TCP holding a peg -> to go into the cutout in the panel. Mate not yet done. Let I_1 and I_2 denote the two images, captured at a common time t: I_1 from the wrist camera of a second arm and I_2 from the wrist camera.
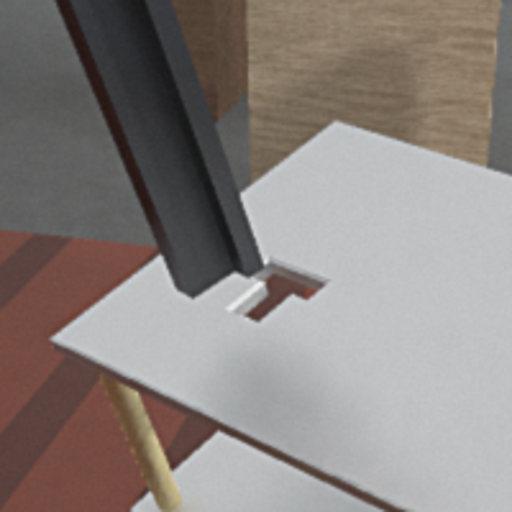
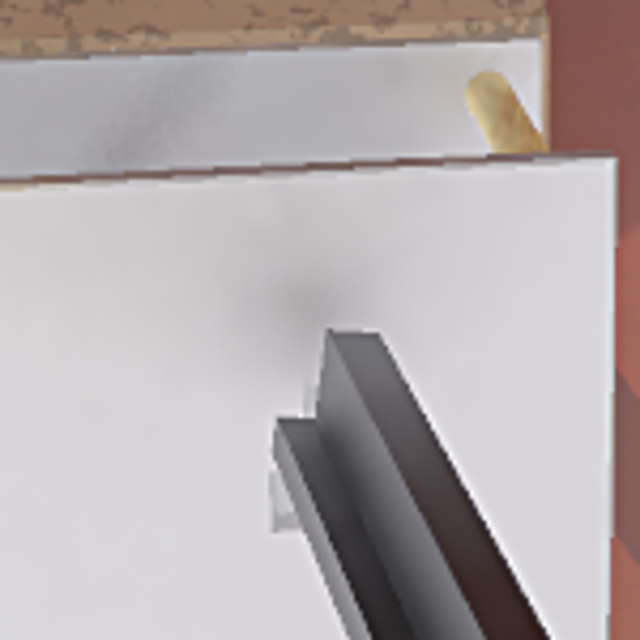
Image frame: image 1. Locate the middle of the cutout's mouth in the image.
(271, 291)
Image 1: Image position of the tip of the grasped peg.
(214, 275)
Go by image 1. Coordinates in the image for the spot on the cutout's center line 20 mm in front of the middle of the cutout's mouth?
(241, 190)
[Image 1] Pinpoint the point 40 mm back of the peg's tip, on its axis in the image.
(120, 33)
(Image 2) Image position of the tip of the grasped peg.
(344, 394)
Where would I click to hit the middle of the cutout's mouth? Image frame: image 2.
(345, 456)
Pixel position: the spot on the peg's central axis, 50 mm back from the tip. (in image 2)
(464, 634)
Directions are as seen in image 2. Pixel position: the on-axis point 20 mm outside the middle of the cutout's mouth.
(369, 543)
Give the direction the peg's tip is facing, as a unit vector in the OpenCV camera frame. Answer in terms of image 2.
[-0.24, -0.45, 0.86]
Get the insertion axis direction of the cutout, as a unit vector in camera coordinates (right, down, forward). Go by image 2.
[-0.17, -0.46, 0.87]
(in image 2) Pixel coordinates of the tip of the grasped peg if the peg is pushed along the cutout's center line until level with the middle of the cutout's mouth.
(332, 351)
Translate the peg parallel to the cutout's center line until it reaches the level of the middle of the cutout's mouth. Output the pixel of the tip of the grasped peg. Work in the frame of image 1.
(232, 329)
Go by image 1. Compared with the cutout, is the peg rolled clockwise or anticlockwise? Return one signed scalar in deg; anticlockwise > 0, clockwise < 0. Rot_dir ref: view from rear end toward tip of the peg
-9
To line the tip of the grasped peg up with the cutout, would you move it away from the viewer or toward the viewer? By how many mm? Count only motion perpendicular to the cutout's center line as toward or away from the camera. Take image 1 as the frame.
Away, 7.1 mm
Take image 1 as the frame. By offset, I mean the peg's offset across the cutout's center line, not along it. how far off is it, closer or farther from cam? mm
closer, 7.1 mm
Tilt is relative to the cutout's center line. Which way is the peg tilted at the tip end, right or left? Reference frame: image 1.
Right
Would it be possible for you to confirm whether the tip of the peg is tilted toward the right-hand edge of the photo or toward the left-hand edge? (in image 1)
It is tilted toward the right-hand edge.
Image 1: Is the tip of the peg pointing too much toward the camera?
Yes
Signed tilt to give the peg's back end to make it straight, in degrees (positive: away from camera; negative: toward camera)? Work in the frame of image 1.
-3°
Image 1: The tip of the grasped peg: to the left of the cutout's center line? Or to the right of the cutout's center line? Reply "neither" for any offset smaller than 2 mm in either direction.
Left
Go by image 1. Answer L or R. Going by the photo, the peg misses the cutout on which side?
L
